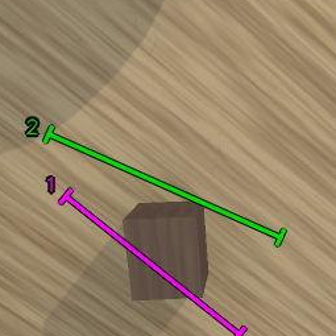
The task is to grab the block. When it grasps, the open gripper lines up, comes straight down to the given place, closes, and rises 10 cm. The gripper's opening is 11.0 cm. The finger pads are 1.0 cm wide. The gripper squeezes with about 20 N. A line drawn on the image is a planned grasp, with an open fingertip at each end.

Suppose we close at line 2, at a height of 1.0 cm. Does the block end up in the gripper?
No
